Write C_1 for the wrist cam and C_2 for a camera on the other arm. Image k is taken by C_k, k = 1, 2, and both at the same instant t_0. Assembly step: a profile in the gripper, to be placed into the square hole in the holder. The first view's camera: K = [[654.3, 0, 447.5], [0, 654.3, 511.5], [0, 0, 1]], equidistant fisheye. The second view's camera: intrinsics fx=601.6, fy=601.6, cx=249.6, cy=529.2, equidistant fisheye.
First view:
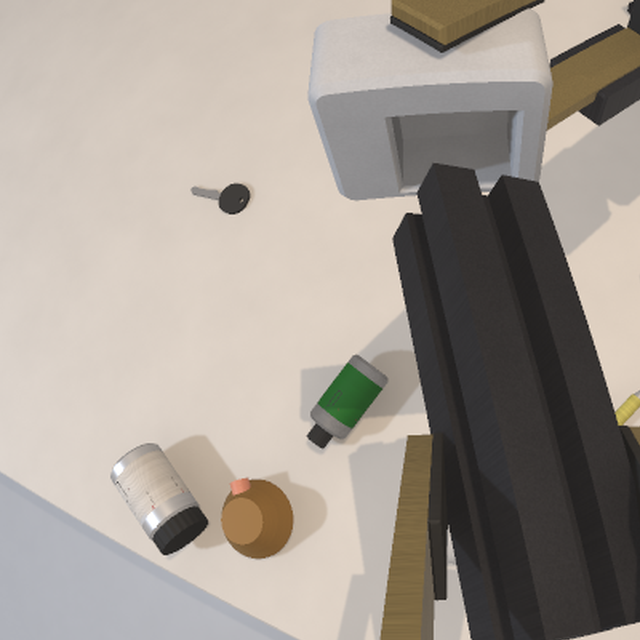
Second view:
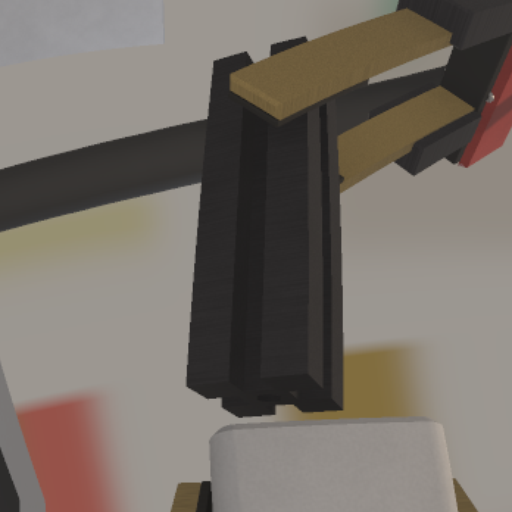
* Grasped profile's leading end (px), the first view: x=463, y=209
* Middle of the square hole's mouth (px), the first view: x=456, y=153
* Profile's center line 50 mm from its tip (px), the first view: x=506, y=372
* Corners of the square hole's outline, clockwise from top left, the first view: x=391, y=120, x=518, y=113, x=512, y=184, x=403, y=190
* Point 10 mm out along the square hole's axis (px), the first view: x=458, y=182
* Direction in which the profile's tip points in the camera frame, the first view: [-0.19, -0.95, 0.24]
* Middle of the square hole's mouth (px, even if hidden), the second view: x=297, y=455
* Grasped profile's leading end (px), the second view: x=268, y=398
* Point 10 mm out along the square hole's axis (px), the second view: x=293, y=417
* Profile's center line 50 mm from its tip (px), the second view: x=273, y=227
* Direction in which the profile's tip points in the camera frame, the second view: [-0.03, 1.00, -0.08]
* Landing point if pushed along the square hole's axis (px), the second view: x=274, y=455
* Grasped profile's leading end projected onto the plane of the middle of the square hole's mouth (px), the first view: x=460, y=165

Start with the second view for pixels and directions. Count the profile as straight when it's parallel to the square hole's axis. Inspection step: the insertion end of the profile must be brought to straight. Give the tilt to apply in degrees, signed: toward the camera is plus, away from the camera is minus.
8°

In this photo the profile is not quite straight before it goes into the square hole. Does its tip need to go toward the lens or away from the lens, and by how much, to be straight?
Toward the lens, 8°

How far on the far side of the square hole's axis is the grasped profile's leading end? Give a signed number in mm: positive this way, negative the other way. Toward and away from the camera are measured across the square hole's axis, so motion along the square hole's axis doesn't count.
-1.9

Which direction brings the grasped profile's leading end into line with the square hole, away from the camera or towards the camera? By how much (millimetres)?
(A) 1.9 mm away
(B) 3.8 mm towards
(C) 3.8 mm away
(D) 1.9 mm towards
A

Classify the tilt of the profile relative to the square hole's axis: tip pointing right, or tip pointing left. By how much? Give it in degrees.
Left, 7°

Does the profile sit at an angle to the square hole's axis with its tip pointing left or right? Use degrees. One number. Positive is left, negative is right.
7

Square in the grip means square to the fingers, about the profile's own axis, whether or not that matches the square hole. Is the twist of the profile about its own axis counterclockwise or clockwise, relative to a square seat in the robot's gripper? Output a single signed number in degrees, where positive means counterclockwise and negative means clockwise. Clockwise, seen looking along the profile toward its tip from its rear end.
-26

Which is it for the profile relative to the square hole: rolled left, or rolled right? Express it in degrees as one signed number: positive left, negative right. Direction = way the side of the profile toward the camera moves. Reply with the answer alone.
26

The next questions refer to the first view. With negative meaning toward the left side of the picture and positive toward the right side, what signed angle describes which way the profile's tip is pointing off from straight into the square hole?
-9°

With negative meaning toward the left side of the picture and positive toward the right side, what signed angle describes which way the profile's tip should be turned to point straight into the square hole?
+9°
